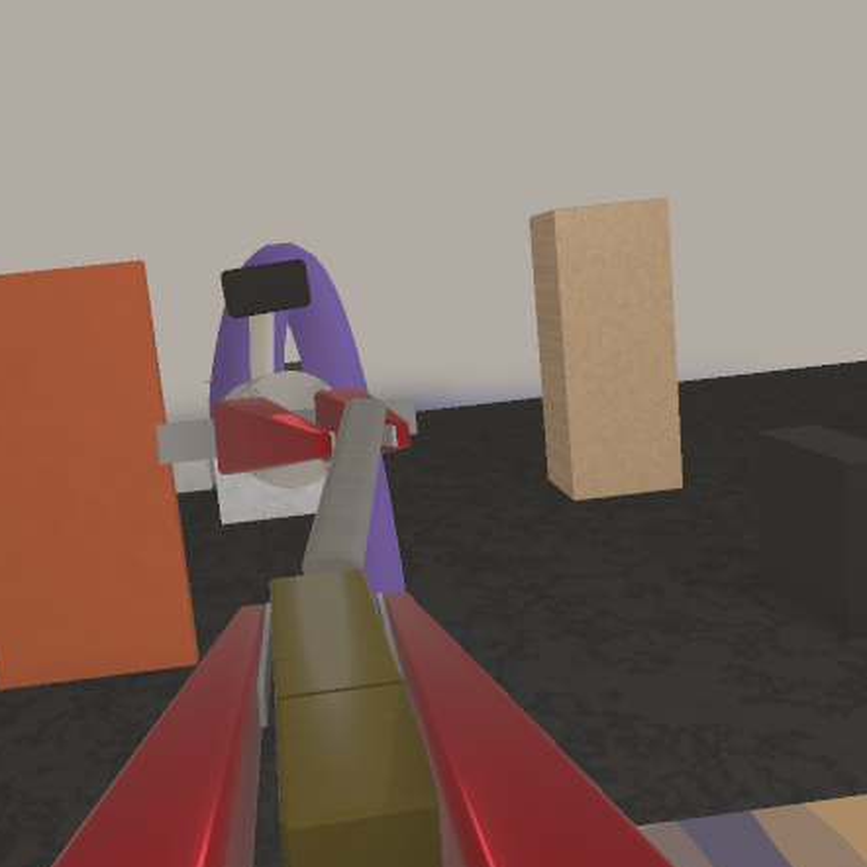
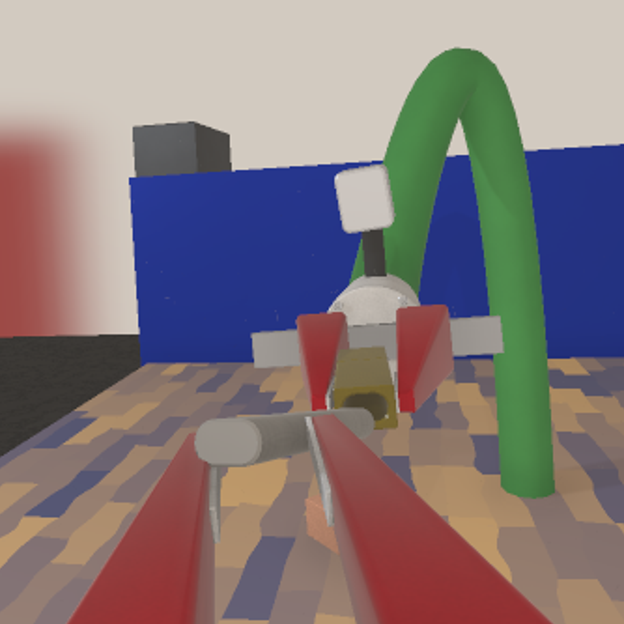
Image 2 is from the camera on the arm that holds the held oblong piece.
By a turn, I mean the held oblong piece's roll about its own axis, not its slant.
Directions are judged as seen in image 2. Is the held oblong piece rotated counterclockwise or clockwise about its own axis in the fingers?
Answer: clockwise
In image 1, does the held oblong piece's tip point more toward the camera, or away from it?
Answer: toward
